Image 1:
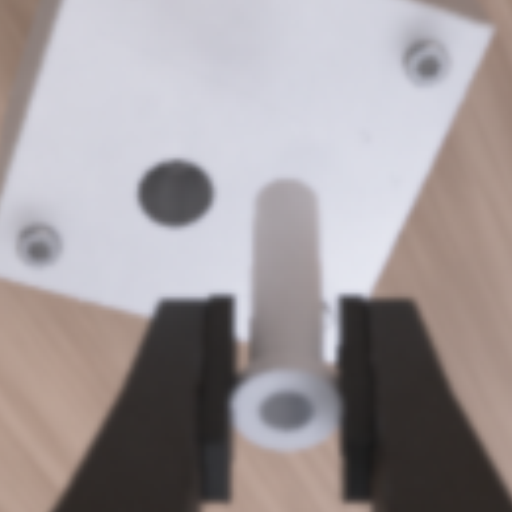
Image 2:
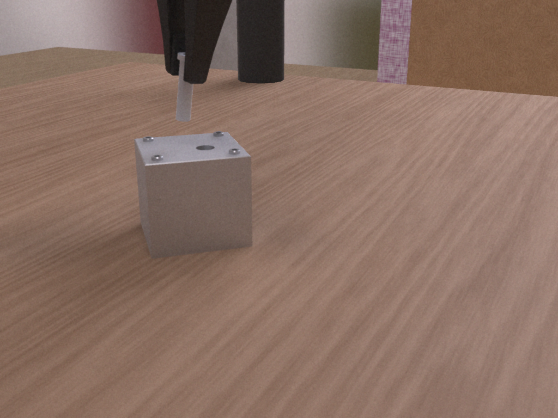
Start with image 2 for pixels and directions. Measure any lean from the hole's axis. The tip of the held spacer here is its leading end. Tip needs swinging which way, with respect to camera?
Toward the camera.

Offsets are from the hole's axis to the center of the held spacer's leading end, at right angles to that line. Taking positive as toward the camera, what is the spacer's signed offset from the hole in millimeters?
-6 mm

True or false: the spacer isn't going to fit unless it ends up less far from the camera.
True

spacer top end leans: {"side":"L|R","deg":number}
{"side":"R","deg":7.2}

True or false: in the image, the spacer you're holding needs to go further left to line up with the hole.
False

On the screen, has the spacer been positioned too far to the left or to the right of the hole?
It has been positioned too far to the left.

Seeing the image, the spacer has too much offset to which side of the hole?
The left
